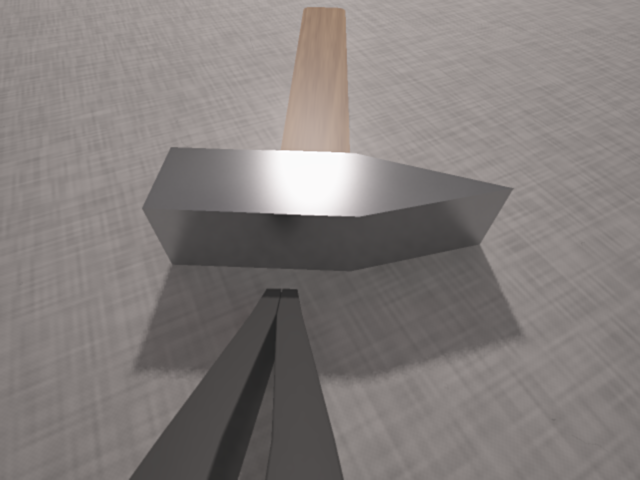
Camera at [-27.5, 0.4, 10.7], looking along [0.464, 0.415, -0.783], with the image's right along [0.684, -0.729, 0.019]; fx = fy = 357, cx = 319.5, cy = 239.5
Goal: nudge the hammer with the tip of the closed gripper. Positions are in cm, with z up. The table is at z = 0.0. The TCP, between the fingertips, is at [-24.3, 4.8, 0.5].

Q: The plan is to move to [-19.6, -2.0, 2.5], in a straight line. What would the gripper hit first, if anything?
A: Nothing

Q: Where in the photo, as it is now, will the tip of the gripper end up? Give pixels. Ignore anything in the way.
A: [599, 315]

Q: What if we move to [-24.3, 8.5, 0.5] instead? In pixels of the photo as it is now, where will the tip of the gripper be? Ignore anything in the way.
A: [212, 243]

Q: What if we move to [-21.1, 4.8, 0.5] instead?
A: [348, 248]
